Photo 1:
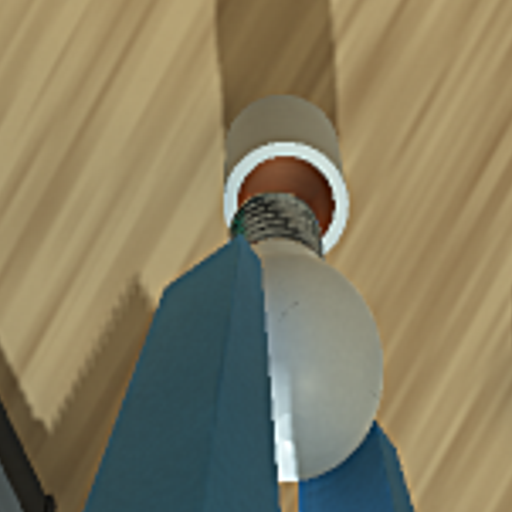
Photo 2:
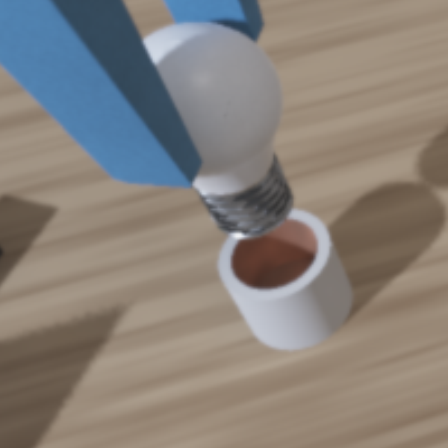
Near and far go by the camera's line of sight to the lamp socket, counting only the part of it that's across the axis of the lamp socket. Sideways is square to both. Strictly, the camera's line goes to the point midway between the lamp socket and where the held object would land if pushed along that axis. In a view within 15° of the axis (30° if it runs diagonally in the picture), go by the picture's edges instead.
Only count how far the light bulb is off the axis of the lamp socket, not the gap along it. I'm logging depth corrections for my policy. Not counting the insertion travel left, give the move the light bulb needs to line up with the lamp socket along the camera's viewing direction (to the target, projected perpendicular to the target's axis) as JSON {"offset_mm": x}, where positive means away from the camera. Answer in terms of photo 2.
{"offset_mm": -2.1}

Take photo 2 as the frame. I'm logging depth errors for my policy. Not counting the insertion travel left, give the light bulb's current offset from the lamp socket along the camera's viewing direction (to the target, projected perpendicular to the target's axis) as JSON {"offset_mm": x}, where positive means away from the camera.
{"offset_mm": 2.1}
